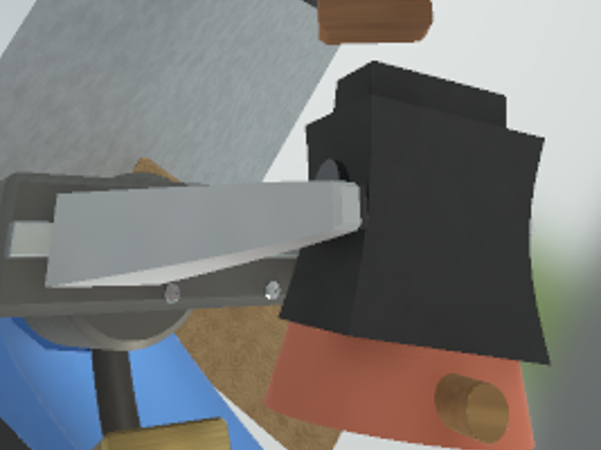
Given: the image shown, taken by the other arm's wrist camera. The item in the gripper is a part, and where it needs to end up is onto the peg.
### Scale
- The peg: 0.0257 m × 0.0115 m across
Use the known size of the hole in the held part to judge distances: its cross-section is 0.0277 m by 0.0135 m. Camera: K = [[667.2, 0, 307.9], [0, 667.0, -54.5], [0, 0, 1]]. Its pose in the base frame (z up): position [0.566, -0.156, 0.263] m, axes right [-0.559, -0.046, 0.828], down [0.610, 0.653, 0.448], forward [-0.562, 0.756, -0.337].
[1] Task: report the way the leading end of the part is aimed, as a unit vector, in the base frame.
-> [-0.87, -0.23, -0.43]
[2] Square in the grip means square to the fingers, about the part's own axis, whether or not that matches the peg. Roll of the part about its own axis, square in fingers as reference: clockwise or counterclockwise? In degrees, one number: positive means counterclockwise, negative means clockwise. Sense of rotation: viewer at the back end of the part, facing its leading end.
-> 16
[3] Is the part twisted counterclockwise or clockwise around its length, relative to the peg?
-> clockwise
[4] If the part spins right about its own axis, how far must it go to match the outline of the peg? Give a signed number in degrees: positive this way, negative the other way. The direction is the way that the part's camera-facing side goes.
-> -21
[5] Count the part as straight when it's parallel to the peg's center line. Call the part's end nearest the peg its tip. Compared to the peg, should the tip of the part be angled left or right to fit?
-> Left.
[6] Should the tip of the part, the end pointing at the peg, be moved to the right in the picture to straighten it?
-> No
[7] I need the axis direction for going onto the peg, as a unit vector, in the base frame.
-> [-0.78, -0.25, -0.58]
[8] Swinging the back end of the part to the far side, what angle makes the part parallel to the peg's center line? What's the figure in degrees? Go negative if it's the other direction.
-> 3
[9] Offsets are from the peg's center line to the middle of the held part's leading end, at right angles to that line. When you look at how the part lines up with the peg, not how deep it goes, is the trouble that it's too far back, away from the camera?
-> Yes
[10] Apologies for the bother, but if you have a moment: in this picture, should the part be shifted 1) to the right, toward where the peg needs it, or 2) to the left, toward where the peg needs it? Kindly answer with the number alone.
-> 2
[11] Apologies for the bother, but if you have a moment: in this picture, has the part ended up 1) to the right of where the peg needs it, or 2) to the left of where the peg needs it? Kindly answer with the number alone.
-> 1
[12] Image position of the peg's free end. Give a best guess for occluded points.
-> (375, 38)
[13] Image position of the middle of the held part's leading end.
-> (419, 87)
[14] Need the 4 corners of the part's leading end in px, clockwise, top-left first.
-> (335, 80), (372, 59), (508, 95), (459, 112)
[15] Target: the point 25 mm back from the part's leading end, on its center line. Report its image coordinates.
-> (412, 197)
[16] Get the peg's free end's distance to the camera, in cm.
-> 15.6 cm
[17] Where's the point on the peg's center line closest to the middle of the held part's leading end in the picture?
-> (378, 77)
